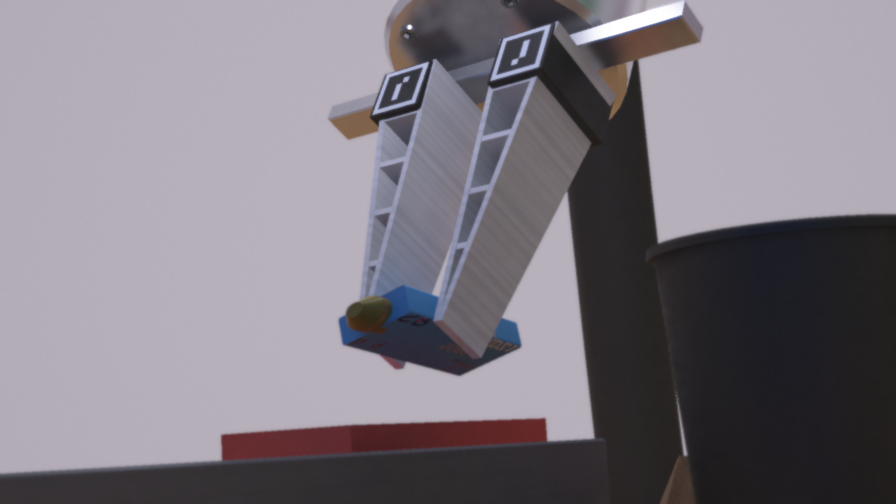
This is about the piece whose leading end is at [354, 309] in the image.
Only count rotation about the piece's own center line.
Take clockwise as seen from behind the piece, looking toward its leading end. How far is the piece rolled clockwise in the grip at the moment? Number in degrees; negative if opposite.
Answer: 15
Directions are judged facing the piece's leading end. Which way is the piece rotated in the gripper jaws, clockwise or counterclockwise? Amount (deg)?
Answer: Counterclockwise, 15 degrees
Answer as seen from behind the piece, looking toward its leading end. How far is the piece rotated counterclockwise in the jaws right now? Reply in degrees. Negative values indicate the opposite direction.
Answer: -15
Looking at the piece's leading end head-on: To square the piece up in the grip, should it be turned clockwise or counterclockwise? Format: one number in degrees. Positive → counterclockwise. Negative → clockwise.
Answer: -15
